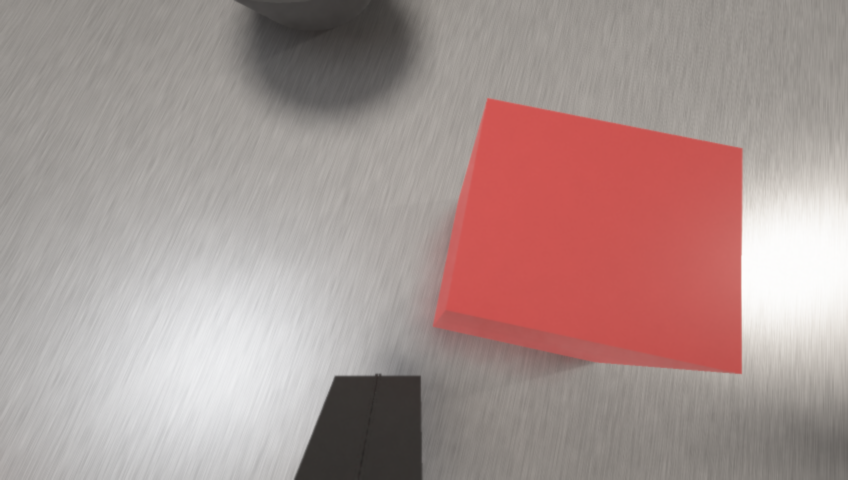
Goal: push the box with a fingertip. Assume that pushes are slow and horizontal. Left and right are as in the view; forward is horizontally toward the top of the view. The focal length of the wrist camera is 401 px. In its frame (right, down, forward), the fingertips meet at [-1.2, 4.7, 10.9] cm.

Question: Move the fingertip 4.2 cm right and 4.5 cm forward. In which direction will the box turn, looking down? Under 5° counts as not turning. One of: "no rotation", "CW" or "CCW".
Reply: CW

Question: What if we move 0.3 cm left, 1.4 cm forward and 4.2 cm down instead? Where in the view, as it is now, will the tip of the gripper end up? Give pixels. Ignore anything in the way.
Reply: [382, 356]

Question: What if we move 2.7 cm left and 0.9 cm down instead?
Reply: [290, 408]
